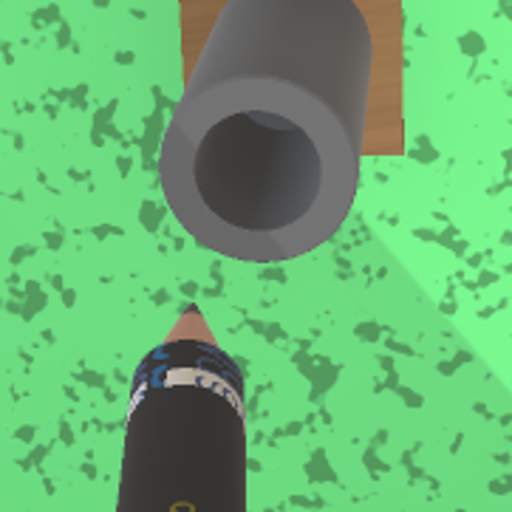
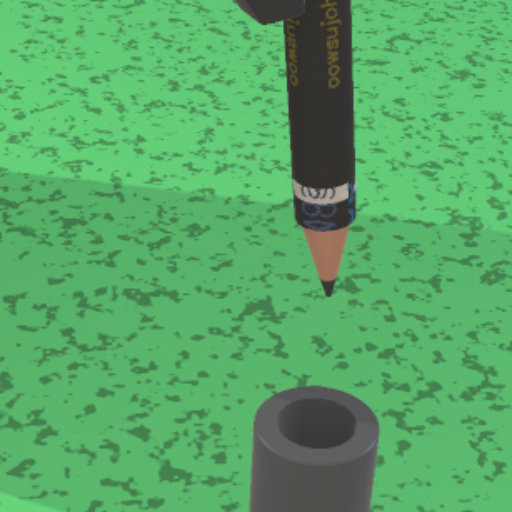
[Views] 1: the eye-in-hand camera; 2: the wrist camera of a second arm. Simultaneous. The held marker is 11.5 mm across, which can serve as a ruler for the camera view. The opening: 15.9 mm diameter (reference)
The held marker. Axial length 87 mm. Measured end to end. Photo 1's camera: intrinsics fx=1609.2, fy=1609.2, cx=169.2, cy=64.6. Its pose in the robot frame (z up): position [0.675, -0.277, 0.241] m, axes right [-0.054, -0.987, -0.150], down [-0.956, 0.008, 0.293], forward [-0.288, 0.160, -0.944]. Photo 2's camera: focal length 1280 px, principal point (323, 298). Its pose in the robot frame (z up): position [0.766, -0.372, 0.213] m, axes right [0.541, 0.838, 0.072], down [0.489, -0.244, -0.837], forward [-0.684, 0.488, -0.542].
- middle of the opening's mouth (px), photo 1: (257, 171)
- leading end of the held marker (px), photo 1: (192, 307)
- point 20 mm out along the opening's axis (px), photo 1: (239, 234)
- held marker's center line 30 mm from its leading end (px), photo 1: (184, 454)
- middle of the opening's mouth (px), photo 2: (317, 422)
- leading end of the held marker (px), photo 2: (328, 295)
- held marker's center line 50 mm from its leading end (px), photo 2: (318, 54)
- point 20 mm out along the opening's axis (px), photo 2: (324, 339)
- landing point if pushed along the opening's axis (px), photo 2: (319, 396)
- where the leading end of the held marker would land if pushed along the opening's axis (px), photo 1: (219, 222)
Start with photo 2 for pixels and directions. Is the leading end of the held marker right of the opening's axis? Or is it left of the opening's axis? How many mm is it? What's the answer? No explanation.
right, 0.1 mm
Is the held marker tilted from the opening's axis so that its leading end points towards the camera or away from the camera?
away
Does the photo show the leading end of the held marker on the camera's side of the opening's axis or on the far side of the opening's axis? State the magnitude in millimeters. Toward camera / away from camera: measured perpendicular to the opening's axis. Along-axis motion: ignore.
far side, 8.5 mm
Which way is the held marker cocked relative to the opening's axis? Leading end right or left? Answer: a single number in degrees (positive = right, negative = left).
6
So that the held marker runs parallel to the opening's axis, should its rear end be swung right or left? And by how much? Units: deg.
right, 6 deg
